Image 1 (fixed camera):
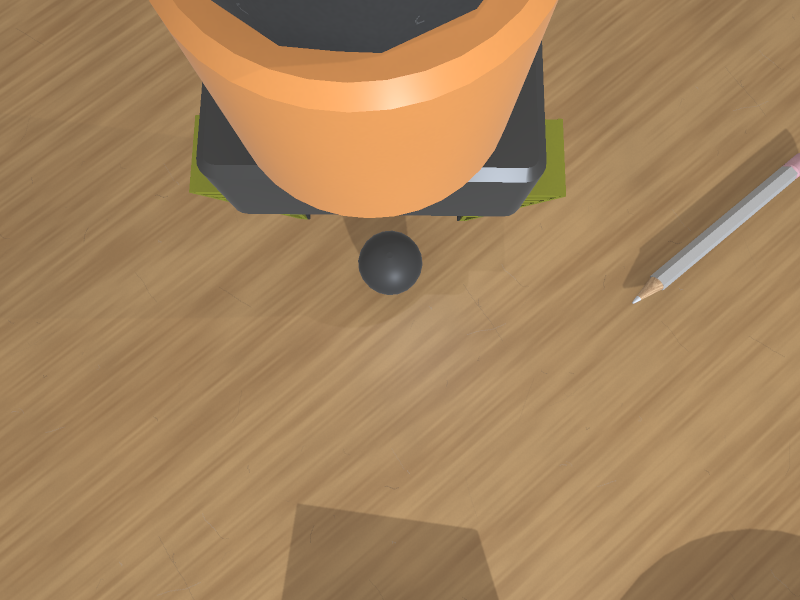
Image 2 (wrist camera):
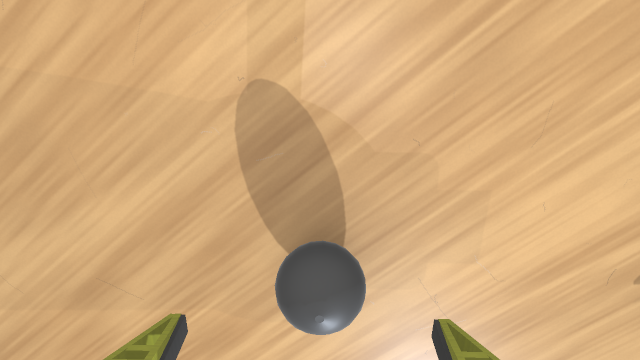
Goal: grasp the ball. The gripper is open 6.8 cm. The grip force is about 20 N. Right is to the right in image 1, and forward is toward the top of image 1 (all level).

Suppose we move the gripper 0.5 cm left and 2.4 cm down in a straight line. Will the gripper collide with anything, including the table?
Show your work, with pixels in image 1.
Path of the gripper's tip: (383, 213) to (376, 229)
Height above the table: 5.3 cm to 2.9 cm
Nothing is in the way.
Answer: No.
